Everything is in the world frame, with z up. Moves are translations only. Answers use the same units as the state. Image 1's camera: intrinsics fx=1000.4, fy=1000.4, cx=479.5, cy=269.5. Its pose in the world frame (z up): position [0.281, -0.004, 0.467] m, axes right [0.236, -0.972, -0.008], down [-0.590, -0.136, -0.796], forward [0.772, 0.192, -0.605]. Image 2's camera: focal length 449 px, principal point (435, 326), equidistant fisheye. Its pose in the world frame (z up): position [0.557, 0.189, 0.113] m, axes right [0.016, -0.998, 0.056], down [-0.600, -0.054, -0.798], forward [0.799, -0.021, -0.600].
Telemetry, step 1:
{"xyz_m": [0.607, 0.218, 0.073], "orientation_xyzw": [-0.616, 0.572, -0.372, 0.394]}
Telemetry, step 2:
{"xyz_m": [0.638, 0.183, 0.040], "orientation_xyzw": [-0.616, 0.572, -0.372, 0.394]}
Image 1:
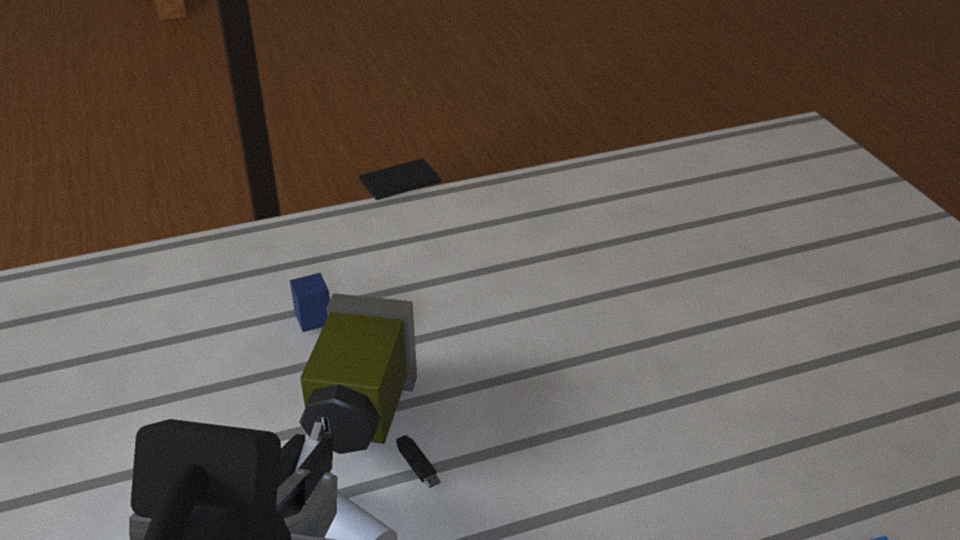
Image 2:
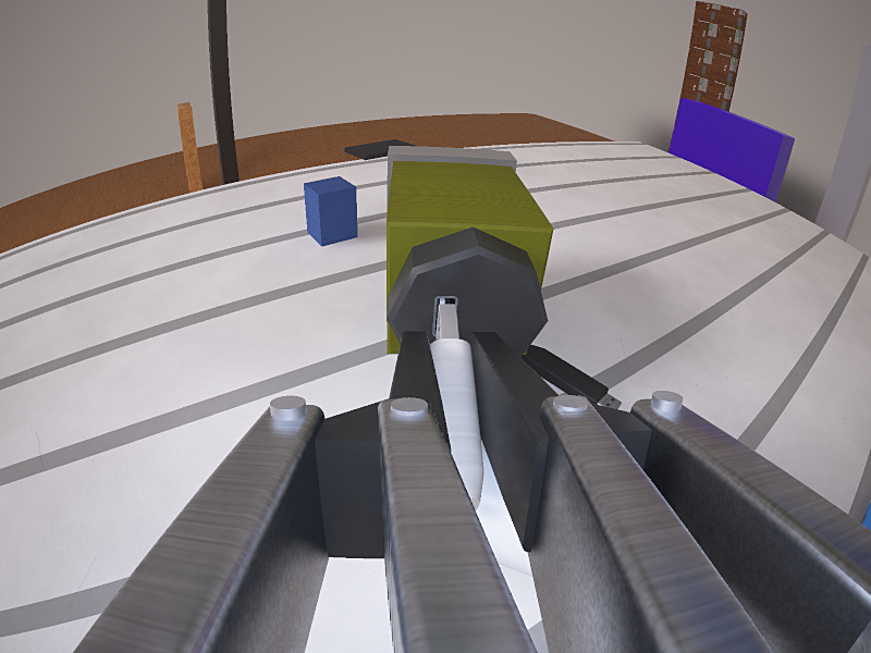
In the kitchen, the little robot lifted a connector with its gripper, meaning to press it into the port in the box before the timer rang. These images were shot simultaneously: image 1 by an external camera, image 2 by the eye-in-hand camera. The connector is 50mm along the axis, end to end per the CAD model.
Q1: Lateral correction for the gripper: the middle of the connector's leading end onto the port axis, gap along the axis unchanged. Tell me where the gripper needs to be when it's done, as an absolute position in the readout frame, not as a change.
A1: [0.638, 0.183, 0.037]

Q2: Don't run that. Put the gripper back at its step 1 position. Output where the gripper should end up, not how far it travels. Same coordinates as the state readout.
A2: [0.607, 0.218, 0.073]
